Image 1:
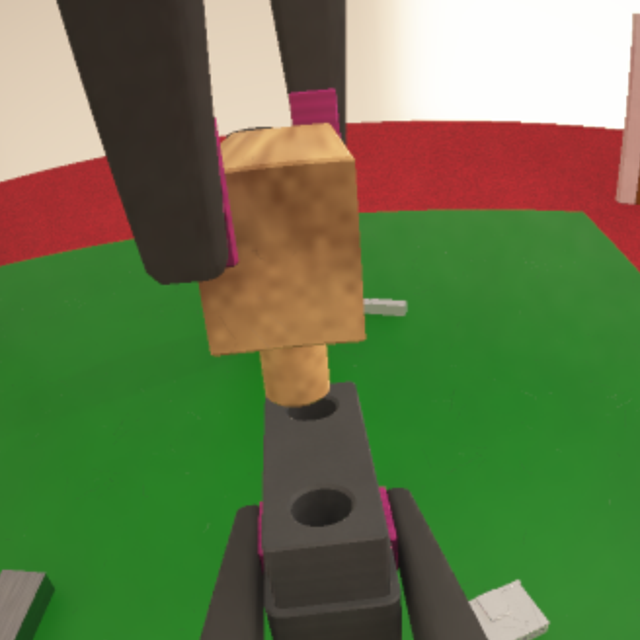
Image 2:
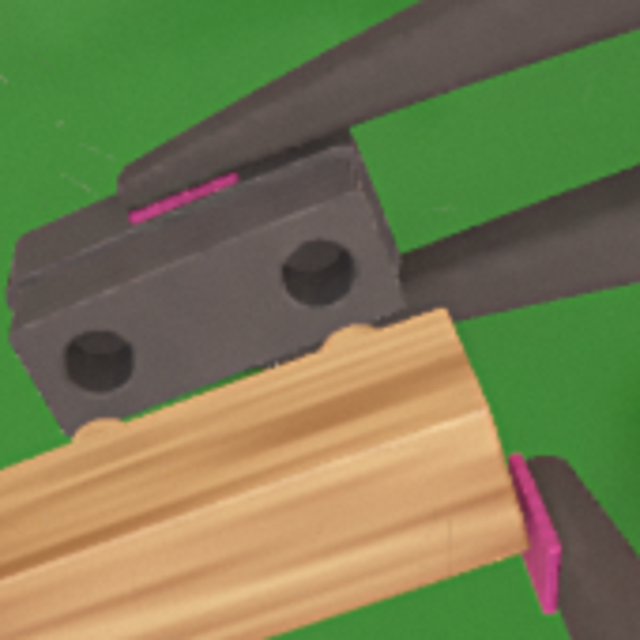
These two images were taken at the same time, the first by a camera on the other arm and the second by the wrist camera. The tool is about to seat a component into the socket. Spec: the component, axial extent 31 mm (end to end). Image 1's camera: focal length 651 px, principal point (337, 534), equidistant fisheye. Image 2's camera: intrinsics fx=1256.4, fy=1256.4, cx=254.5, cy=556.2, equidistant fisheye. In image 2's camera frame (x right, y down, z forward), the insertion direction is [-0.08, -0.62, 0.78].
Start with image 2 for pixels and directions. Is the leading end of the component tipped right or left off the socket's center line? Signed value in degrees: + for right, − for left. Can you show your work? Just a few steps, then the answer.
Leading end at (230, 401)
30 mm back along its center line: (247, 568)
If it were straight, that would be at (249, 572)
The difference has a component of 2.2 px left
At about 10.9 px/mm, that's 2.2 / 10.9 = 0.2 mm
Its back end leans asin(0.2 / 30) = 0° that way
Final answer: 0

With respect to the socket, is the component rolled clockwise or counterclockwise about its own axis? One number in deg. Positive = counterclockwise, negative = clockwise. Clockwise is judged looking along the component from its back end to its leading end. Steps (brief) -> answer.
Across its leading end, its midline runs from (76, 459) to (390, 344)
Matched to the socket, that would run from (77, 462) to (389, 340)
So it's rolled about 1° clockwise
Final answer: -1

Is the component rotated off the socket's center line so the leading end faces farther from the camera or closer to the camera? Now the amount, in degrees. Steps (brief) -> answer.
If it were straight, the component would be seen about 32° from end-on
It's seen about 31° from end-on
Its back end leans 32 - 31 = 1° closer to the camera, so its leading end points farther from the camera
Final answer: Farther, 1 deg

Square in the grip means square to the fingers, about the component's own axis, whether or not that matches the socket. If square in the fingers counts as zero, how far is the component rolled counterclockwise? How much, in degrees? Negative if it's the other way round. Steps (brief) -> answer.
Across its leading end, its midline runs from (76, 459) to (390, 344)
Square in the fingers, that would run from (62, 424) to (398, 380)
So it's rolled about 15° counterclockwise
Final answer: 15

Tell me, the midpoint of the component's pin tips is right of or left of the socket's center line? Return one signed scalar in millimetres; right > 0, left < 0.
1.6
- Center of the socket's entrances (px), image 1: (315, 449)
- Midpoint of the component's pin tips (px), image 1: (297, 347)
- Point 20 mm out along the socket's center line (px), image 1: (301, 339)
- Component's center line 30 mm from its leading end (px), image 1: (276, 146)
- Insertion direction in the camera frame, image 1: [0.09, 0.76, 0.65]
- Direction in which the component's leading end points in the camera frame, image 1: [0.07, 0.76, 0.64]
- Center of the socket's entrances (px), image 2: (207, 320)
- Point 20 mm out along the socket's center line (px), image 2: (215, 404)
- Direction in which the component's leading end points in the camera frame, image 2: [-0.07, -0.61, 0.79]
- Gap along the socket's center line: 19.3 mm
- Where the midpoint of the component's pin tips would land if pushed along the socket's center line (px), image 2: (220, 320)
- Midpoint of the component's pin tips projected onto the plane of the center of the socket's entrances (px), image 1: (311, 455)
